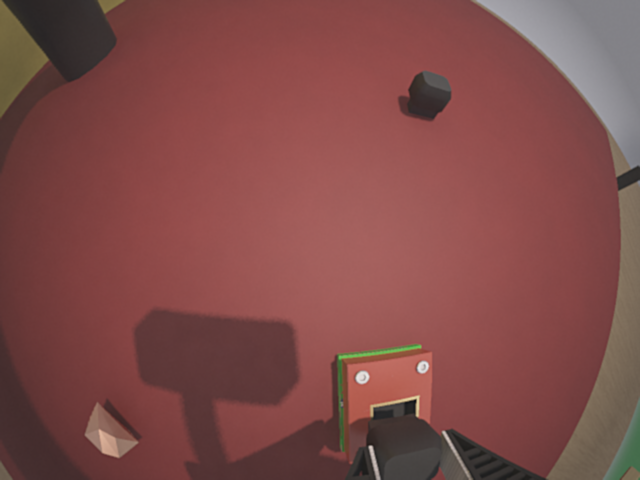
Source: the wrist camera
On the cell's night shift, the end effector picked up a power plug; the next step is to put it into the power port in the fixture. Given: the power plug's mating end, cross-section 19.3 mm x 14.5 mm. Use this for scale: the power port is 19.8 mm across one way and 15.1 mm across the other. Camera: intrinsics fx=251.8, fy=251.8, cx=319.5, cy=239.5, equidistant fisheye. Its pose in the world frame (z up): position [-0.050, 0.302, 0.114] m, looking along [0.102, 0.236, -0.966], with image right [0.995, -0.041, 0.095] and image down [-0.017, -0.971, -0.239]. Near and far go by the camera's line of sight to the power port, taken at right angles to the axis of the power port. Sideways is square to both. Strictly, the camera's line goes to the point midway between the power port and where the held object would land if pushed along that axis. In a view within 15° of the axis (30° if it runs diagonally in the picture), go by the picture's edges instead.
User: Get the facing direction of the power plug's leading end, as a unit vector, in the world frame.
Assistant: [0.09, 0.00, -1.00]
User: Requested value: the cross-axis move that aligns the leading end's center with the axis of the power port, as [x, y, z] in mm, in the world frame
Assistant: [3.6, 3.7, 0.0]
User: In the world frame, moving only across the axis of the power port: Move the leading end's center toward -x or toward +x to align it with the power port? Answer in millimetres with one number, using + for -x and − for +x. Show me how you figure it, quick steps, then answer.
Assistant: Move to the right ≈ 5.1 mm, along [0.83, 0.55, 0.00]
Move further from the camera ≈ -1.1 mm, along [0.55, -0.83, 0.00]
x: 5.1 × 0.83 + -1.1 × 0.55 = 3.6 mm
So: -3.6
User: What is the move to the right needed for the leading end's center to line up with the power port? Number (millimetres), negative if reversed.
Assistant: 5.1
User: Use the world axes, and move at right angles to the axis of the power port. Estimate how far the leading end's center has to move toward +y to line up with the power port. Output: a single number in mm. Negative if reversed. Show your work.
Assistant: Move to the right ≈ 5.1 mm, along [0.83, 0.55, 0.00]
Move further from the camera ≈ -1.1 mm, along [0.55, -0.83, 0.00]
y: 5.1 × 0.55 + -1.1 × -0.83 = 3.7 mm
So: 3.7
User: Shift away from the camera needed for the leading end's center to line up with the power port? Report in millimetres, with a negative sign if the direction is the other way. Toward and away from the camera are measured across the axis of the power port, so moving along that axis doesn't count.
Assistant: -1.1
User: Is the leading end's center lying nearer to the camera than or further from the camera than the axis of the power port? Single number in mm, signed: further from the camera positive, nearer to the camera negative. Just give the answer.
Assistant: 1.1
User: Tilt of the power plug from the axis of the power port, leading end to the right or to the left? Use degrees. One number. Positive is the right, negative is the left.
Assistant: 5
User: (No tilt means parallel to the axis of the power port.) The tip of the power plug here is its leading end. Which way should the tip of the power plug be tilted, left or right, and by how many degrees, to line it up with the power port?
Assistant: Left, 5 degrees
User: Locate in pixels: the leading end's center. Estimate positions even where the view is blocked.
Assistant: (391, 431)
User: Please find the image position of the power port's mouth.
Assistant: (395, 418)
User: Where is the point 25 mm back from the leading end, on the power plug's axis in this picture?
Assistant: (410, 464)
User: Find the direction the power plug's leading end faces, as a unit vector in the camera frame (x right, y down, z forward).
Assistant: [0.00, 0.23, 0.97]
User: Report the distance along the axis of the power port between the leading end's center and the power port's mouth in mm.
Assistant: 5.0 mm
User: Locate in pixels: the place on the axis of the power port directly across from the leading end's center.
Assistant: (399, 422)
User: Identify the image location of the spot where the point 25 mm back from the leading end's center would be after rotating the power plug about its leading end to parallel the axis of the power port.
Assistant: (416, 462)
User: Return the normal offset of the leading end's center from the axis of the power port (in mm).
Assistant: 5.2 mm
